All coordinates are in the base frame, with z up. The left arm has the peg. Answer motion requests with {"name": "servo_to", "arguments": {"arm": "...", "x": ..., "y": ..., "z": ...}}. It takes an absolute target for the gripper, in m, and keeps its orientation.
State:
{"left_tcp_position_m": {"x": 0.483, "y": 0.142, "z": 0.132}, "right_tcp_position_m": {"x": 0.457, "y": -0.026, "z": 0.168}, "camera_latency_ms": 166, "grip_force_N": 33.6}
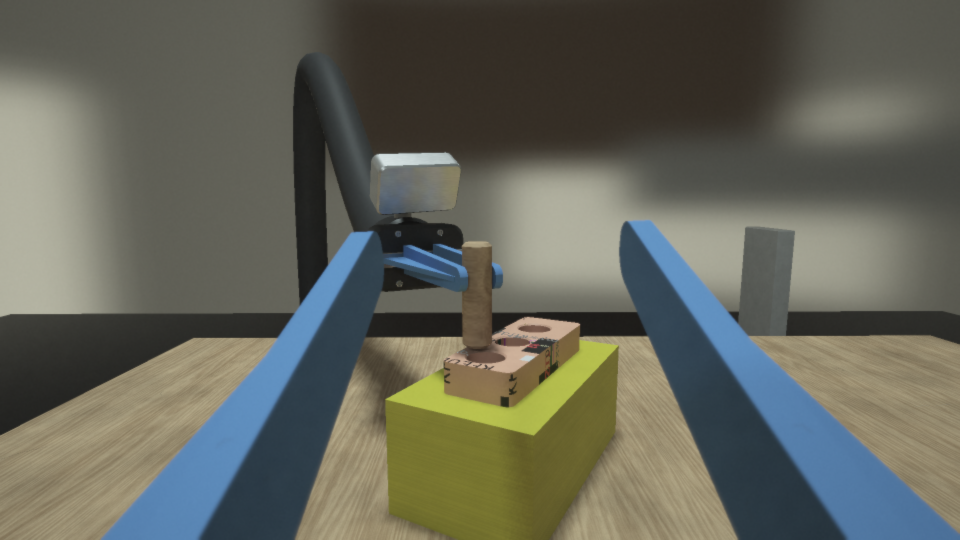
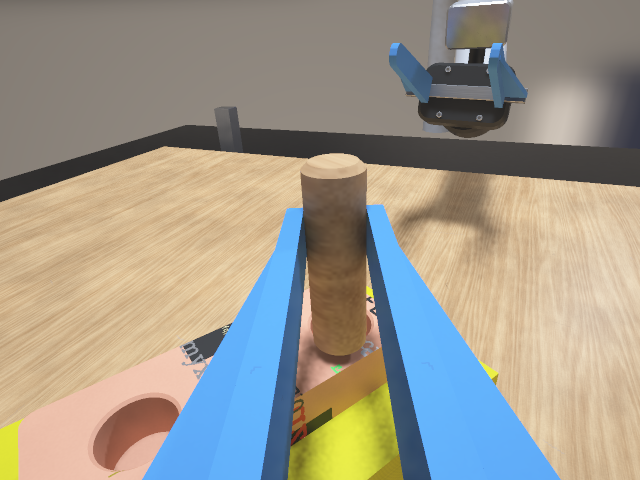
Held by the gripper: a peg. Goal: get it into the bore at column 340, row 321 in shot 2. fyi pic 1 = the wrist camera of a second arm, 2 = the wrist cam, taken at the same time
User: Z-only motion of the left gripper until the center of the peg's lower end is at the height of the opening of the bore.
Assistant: {"name": "servo_to", "arguments": {"arm": "left", "x": 0.483, "y": 0.142, "z": 0.129}}
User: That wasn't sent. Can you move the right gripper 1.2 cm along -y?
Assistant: {"name": "servo_to", "arguments": {"arm": "right", "x": 0.457, "y": -0.038, "z": 0.168}}
